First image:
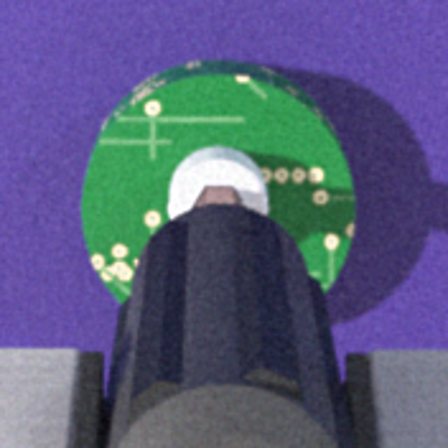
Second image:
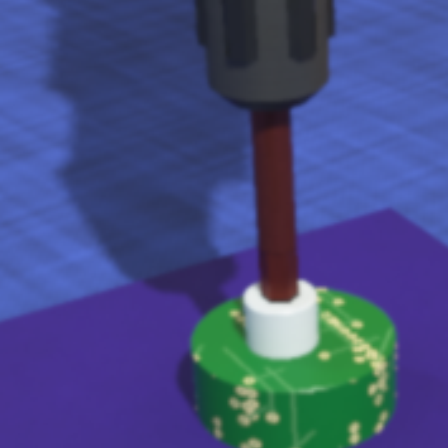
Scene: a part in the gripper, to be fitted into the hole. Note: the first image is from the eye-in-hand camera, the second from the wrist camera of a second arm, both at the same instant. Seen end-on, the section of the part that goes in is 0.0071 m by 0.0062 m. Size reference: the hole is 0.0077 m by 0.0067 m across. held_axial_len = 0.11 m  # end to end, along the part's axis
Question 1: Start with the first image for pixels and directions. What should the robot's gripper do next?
It's lined up and straight, so slide it straight in.
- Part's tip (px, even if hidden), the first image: (219, 209)
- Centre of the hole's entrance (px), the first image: (218, 209)
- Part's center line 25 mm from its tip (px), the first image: (220, 256)
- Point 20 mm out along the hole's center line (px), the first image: (219, 246)
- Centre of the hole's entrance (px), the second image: (280, 294)
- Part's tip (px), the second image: (280, 293)
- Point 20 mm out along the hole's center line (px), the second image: (274, 193)
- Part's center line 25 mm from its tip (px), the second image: (273, 165)
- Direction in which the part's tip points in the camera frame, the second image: [0.00, 0.83, 0.55]
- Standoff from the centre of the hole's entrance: 0.2 mm
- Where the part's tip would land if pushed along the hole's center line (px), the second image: (280, 294)
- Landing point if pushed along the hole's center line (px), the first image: (219, 209)
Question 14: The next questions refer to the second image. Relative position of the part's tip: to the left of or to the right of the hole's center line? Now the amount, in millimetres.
0.0 mm
